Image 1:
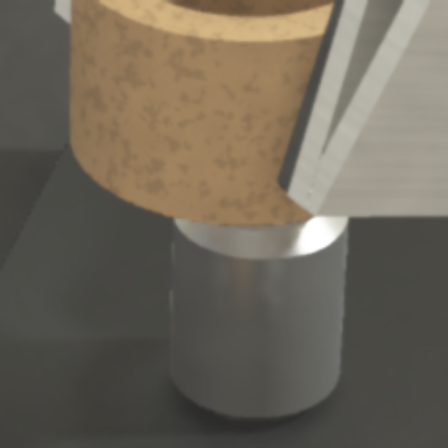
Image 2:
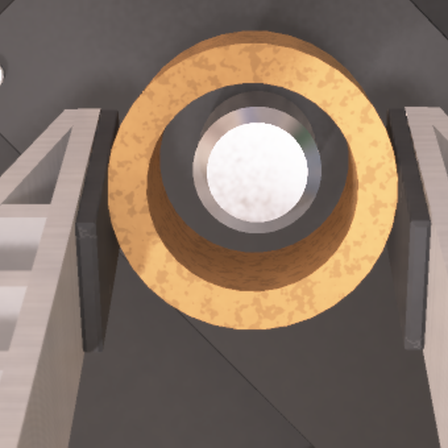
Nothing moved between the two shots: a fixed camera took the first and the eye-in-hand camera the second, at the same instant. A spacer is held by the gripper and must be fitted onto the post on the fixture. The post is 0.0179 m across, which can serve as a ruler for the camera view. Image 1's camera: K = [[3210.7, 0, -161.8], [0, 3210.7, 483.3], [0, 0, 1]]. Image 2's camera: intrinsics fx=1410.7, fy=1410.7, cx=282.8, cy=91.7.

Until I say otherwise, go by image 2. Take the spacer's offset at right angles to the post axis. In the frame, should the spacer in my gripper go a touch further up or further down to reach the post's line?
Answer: down
